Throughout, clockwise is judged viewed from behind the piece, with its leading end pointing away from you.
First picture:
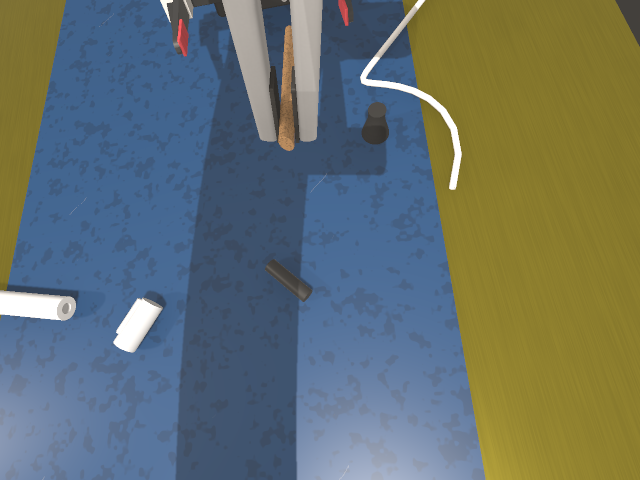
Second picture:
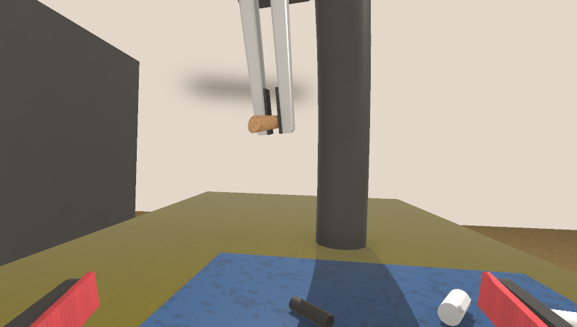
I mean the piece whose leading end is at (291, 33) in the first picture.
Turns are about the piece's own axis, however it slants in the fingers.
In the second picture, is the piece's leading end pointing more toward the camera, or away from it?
Toward
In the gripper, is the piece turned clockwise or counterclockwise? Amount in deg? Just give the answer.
Counterclockwise, 20.0°
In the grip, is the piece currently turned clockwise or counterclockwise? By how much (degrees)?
Counterclockwise, 20.0°
